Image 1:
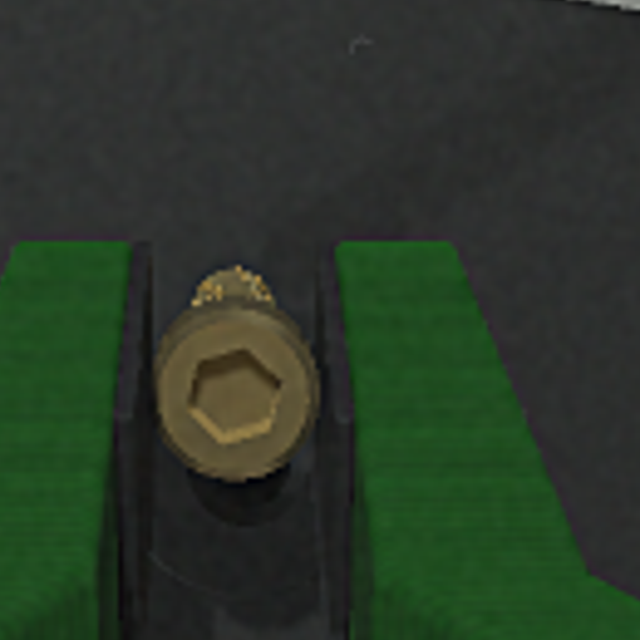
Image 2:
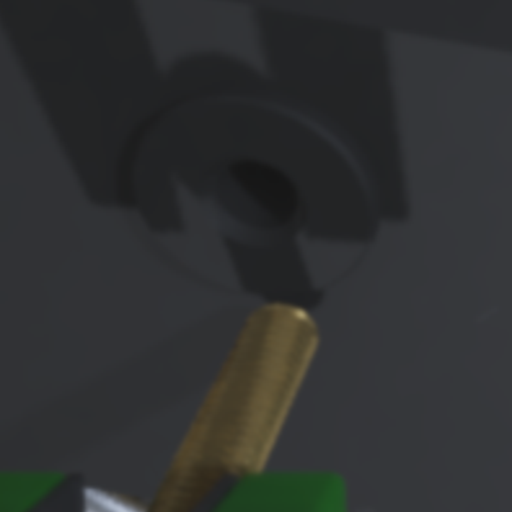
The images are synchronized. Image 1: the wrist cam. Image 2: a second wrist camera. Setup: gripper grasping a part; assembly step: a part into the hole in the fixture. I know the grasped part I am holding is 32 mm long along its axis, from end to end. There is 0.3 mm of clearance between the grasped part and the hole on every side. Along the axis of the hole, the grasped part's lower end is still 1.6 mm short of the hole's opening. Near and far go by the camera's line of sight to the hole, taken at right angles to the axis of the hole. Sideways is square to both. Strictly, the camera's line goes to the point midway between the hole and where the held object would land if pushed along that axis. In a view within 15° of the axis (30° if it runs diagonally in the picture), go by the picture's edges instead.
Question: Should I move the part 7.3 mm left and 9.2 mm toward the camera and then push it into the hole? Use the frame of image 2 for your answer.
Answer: No. Swing the part's back end 2.1° left, pivoting on its tip. Then make that move, and push it straight in.
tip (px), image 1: (233, 309)
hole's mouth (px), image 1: (247, 466)
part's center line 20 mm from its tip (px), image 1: (233, 357)
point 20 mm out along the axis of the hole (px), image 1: (264, 540)
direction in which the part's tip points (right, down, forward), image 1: [0.05, 0.00, 1.00]
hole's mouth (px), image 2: (252, 202)
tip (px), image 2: (283, 330)
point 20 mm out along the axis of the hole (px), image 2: (139, 373)
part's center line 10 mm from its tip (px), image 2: (241, 415)
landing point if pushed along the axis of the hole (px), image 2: (290, 318)
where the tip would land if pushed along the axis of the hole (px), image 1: (232, 306)
